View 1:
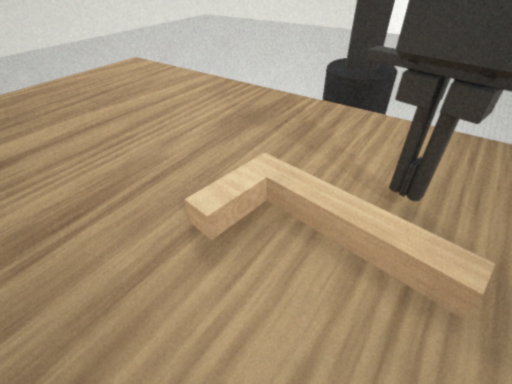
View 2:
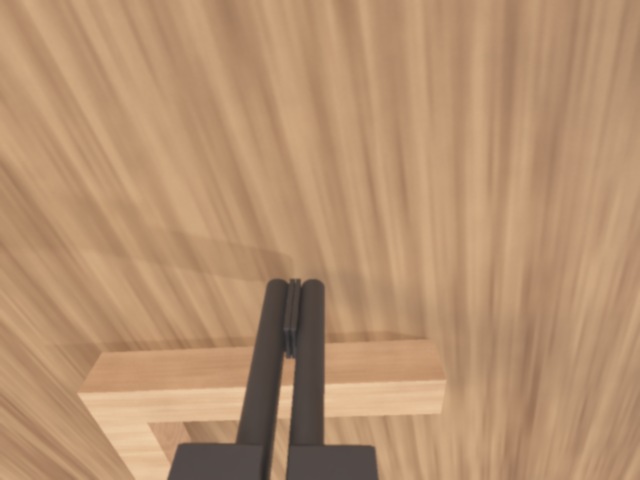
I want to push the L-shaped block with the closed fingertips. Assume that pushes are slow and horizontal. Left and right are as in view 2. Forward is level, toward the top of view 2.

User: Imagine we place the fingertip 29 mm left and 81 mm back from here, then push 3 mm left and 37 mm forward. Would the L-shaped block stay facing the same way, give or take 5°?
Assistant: Yes.
